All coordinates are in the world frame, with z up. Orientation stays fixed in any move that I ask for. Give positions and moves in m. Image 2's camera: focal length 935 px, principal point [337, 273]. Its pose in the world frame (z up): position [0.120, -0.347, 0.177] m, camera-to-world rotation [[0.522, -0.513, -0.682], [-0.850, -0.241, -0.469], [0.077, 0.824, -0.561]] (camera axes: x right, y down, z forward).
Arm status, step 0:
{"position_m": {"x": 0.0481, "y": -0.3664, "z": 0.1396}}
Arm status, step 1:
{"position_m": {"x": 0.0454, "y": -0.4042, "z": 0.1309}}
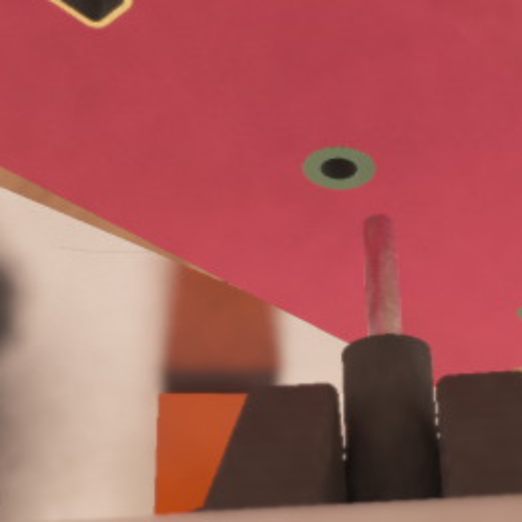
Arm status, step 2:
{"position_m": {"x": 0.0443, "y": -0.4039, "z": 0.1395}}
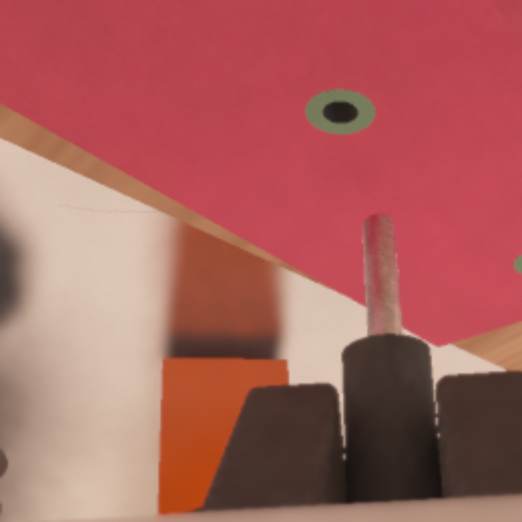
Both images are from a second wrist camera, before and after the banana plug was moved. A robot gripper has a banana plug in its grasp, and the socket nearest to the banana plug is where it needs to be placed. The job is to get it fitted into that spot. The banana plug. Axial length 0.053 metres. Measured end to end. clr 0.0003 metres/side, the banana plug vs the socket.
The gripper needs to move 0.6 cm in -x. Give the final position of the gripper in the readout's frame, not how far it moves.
{"x": 0.0383, "y": -0.4039, "z": 0.1395}
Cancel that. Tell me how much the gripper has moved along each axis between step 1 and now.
{"x": -0.0011, "y": 0.0003, "z": 0.0086}
